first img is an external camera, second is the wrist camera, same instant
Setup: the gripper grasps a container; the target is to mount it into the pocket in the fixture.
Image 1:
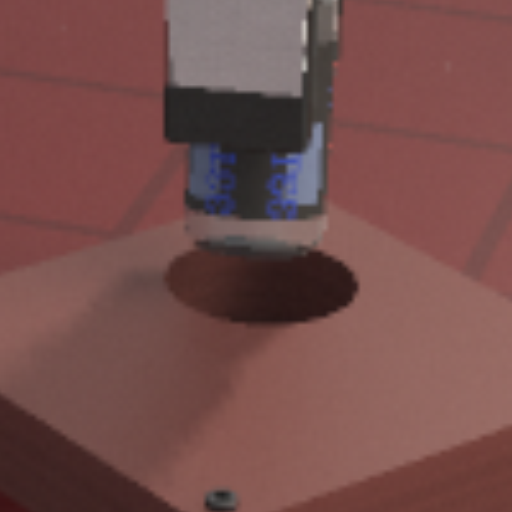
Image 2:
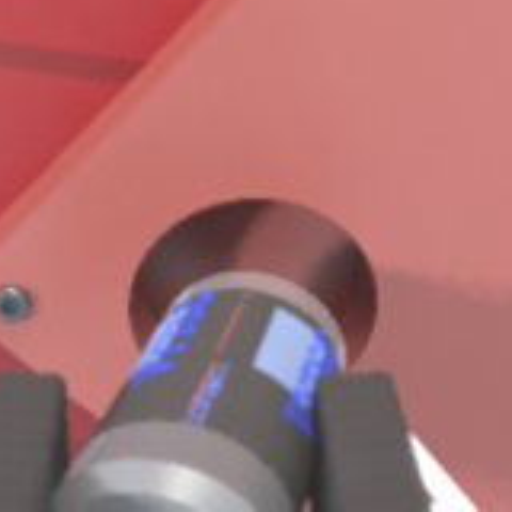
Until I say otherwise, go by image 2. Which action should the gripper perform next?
Tilt the container's rear end 15° right, pivoting on its leading end. Then push it straight in.
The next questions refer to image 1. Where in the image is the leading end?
[252, 247]
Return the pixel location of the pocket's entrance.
[261, 281]
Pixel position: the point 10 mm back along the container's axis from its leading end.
[256, 181]
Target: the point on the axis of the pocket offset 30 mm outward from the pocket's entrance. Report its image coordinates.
[271, 96]
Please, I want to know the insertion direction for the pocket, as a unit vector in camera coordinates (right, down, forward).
[-0.02, 0.89, 0.46]
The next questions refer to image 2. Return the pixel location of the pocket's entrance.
[253, 309]
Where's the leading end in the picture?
[255, 343]
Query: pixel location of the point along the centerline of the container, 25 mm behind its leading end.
[199, 470]
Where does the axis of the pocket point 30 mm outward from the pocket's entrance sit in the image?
[269, 453]
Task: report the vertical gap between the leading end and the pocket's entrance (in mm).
5 mm
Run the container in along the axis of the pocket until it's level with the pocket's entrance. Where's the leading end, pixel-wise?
[253, 321]
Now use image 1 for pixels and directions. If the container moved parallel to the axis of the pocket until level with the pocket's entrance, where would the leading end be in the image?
[250, 280]
